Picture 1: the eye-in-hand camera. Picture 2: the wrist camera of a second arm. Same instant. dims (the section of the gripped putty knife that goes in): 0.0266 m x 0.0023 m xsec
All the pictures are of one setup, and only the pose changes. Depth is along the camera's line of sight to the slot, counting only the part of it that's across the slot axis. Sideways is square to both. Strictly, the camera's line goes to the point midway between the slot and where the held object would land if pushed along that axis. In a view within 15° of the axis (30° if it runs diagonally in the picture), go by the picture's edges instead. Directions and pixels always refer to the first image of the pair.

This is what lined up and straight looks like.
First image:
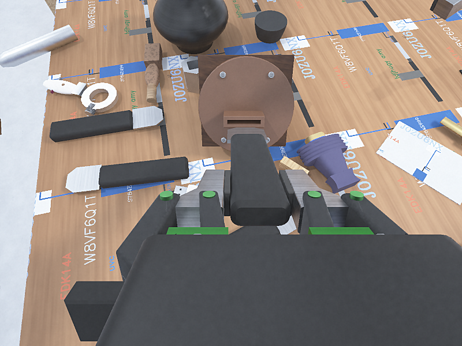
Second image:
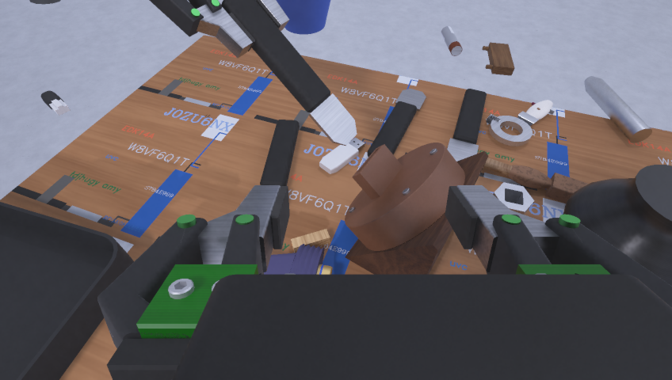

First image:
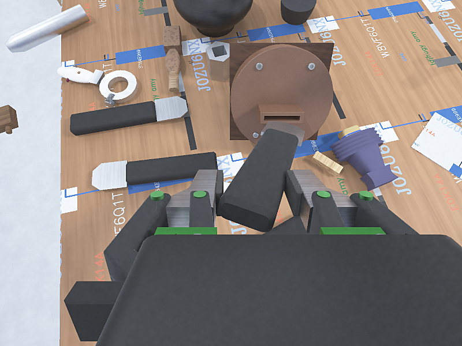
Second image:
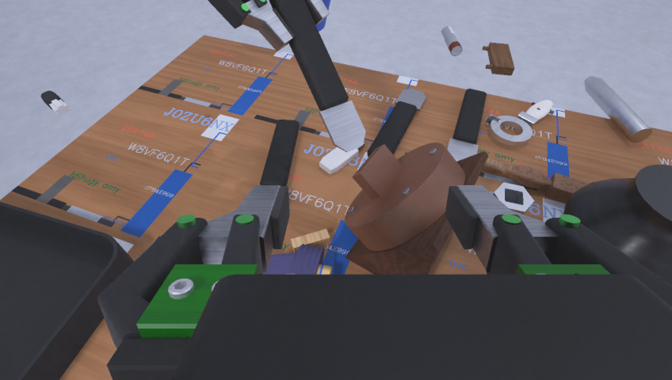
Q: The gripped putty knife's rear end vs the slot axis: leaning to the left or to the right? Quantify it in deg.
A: Left, 15 degrees

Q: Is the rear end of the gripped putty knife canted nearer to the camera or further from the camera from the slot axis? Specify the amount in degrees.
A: Nearer, 12 degrees

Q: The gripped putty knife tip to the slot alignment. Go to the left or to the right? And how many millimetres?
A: Left, 1.6 mm
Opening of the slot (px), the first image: (281, 118)
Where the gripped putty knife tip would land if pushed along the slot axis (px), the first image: (284, 118)

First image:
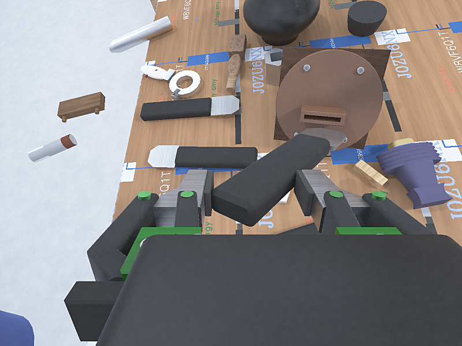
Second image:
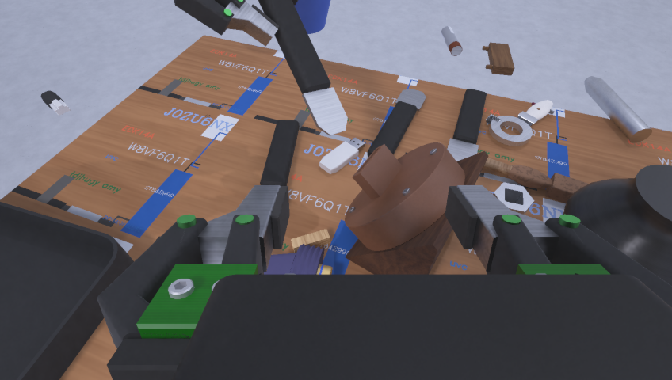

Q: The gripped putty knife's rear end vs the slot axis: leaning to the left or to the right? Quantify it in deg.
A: Left, 21 degrees

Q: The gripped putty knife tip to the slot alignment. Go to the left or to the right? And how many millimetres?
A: Left, 4.5 mm
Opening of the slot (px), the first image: (322, 118)
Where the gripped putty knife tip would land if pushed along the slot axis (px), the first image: (327, 120)

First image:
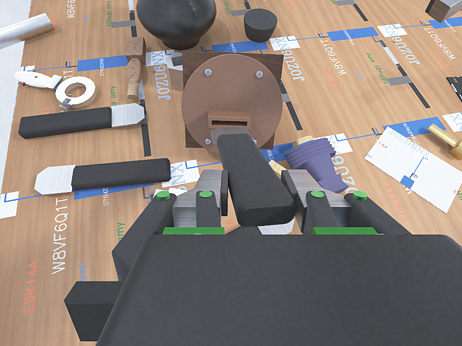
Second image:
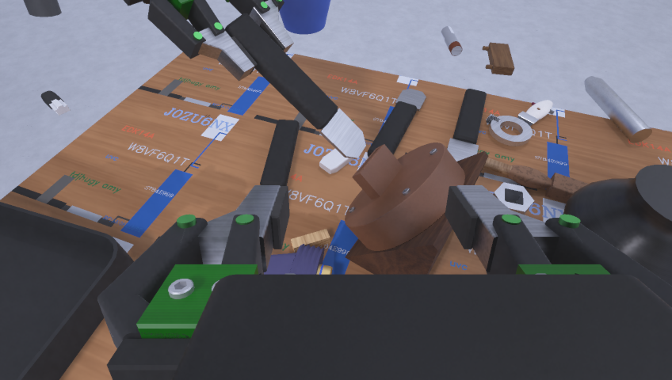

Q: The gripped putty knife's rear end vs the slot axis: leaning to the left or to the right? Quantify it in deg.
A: Right, 6 degrees

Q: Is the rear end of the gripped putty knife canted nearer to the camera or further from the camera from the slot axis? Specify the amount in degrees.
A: Further, 1 degree

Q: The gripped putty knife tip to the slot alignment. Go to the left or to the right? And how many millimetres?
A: Right, 1.9 mm
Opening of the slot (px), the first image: (229, 123)
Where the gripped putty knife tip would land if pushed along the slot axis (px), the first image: (227, 125)

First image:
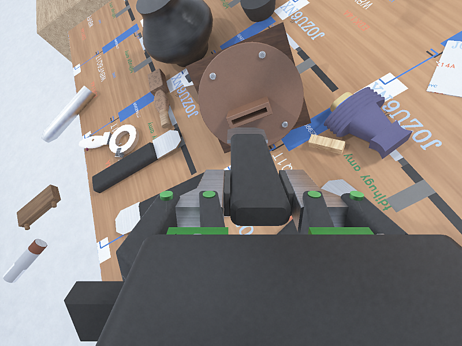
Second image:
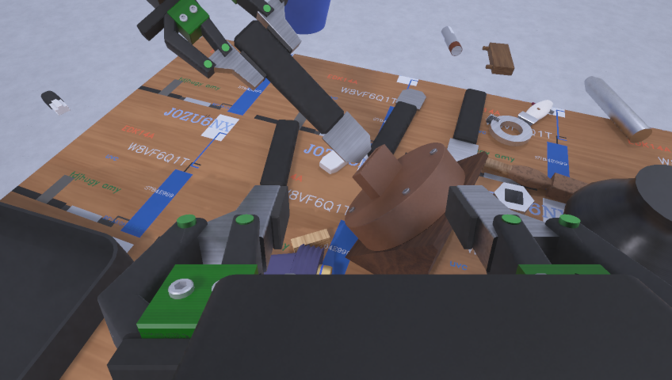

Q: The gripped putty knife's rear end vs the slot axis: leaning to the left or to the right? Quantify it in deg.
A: Right, 4 degrees

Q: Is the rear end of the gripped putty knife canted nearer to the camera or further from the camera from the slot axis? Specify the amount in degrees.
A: Nearer, 2 degrees

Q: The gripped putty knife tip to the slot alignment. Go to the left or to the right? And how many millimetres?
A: Right, 2.4 mm
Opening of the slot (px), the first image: (249, 116)
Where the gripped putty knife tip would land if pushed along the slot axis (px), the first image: (245, 127)
